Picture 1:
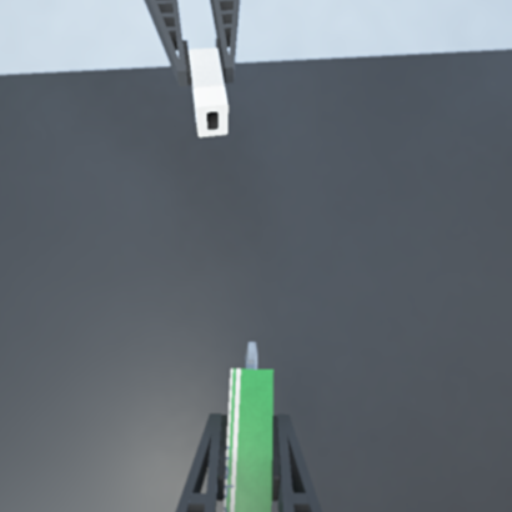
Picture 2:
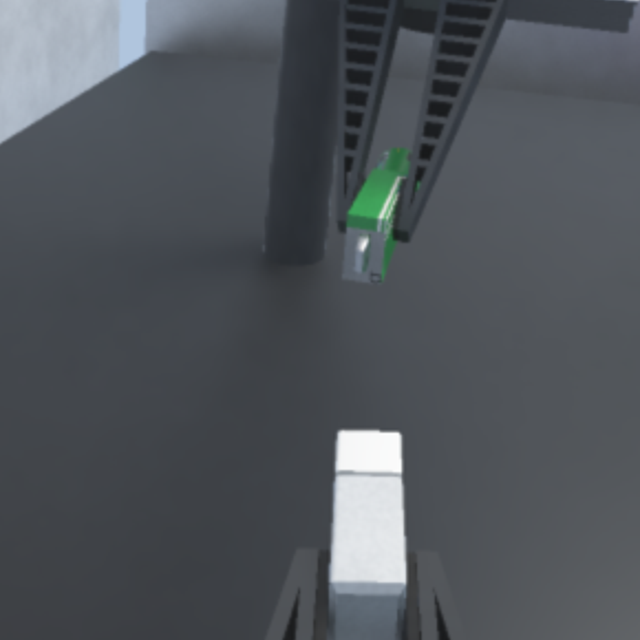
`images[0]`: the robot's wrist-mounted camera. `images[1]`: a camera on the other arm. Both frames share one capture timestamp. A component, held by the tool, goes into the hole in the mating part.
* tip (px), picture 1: (251, 342)
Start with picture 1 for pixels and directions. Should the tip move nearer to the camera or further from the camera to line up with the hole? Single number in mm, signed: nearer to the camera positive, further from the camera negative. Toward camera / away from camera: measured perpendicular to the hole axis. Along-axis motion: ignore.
5.6
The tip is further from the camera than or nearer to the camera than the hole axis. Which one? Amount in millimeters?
5.6 mm further
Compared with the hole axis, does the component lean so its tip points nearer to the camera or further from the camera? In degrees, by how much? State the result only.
6 degrees nearer
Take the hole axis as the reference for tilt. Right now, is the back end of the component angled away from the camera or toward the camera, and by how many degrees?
Away from the camera, 6 degrees
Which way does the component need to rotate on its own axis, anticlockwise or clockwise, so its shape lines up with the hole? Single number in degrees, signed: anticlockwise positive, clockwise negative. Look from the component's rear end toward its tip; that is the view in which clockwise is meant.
-1
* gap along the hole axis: 63.7 mm
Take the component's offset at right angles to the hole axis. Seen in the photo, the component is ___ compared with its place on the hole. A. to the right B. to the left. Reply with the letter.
A
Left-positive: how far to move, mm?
1.3 mm
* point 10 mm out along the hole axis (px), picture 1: (216, 148)
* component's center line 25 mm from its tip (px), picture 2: (378, 217)
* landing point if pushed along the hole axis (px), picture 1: (218, 131)
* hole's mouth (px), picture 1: (212, 121)
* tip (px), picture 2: (359, 261)
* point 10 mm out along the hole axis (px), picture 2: (366, 420)
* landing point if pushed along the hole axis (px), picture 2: (352, 499)
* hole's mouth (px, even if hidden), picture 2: (366, 470)
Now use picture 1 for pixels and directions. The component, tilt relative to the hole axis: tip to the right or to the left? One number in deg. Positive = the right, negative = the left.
12
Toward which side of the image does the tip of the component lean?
Right
